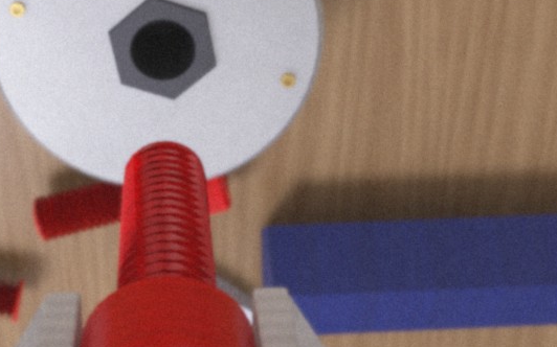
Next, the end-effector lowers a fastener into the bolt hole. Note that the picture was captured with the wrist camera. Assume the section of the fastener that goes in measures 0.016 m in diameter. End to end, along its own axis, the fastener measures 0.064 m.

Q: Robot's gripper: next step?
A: It's lined up and straight, so guide it straight in.
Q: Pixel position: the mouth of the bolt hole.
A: (162, 50)
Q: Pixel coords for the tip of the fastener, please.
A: (165, 174)
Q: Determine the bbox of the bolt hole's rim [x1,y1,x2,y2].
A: [130, 19, 195, 80]
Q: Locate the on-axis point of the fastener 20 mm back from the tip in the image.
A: (166, 233)
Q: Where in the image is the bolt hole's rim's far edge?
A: (163, 80)
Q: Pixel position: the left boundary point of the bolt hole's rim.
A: (129, 50)
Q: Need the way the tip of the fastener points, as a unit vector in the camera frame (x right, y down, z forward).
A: [-0.03, -0.42, 0.91]
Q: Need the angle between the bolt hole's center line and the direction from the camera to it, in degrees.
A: 22°
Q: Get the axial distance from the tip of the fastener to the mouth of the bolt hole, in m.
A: 0.063 m
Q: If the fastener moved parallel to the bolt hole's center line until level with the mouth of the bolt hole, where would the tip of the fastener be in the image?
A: (162, 50)
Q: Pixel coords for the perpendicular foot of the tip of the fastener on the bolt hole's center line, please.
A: (165, 174)
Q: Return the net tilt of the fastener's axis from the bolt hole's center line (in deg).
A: 0°
